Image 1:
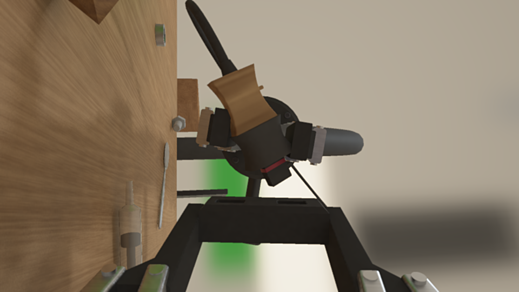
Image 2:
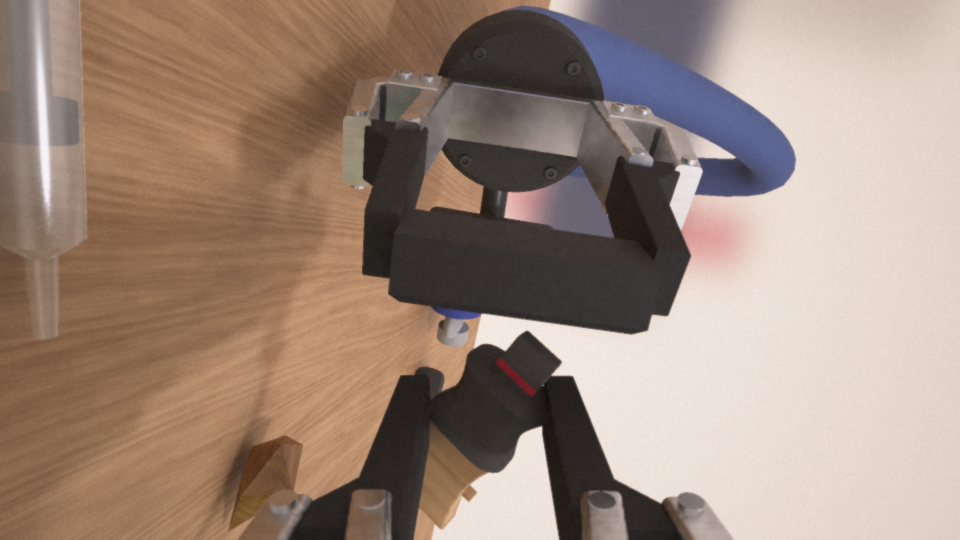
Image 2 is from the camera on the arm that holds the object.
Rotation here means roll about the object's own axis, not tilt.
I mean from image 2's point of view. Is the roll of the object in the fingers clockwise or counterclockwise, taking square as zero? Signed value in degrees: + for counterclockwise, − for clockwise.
-28.6
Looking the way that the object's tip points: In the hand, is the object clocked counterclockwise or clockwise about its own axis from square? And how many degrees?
counterclockwise, 28.6°
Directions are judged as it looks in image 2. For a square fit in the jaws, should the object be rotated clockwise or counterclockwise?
counterclockwise
